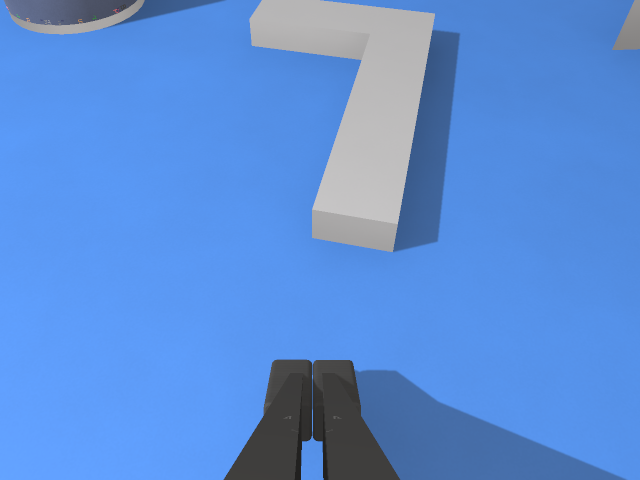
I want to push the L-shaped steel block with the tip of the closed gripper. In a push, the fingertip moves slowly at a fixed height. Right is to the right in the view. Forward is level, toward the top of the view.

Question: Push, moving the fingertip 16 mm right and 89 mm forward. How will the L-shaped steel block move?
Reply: It slides along with almost no turn.
